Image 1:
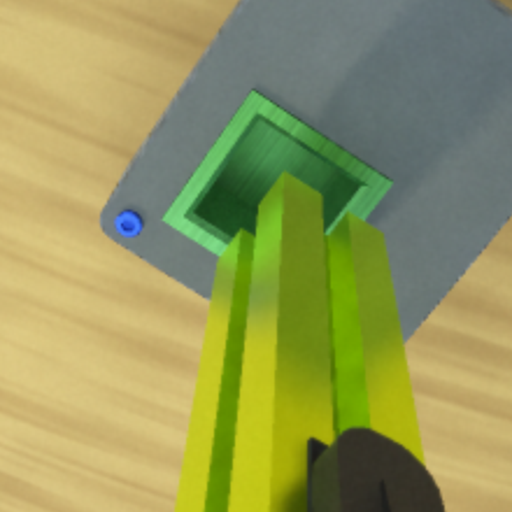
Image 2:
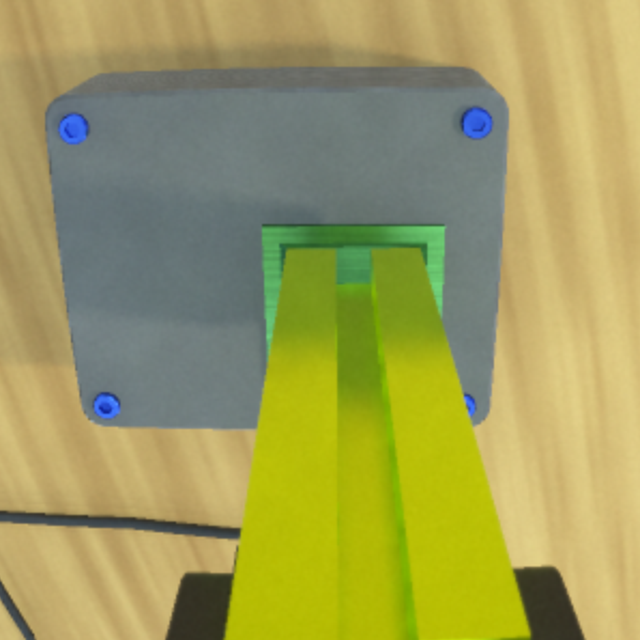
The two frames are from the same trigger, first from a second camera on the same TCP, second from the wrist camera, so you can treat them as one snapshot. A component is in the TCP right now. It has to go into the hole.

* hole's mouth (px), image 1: [275, 202]
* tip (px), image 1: [300, 247]
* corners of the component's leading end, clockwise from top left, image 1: [284, 170], [383, 233], [314, 317], [217, 260]
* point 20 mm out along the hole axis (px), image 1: [269, 250]
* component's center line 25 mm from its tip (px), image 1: [299, 325]
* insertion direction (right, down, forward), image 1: [0.02, -0.24, 0.97]
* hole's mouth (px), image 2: [353, 310]
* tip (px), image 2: [353, 310]
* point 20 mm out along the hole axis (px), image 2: [355, 366]
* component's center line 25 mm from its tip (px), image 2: [357, 385]
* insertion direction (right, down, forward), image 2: [0.00, -0.36, 0.93]
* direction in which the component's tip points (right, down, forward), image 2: [-0.01, -0.33, 0.94]
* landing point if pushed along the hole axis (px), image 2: [352, 280]
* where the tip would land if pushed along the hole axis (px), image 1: [301, 218]

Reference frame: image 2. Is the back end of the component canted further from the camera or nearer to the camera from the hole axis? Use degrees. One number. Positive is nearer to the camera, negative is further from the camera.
2

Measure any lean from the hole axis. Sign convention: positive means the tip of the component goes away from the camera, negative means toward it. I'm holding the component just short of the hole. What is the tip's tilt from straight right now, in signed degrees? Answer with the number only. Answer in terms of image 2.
2

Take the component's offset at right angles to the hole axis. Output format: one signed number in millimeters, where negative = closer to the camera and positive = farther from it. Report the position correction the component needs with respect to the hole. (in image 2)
6

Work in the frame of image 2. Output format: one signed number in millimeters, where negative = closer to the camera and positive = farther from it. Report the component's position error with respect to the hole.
-6

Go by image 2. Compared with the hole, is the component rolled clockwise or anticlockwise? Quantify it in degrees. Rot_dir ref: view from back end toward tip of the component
0 degrees

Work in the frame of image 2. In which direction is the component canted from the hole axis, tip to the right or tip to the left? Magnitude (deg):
1 degree left
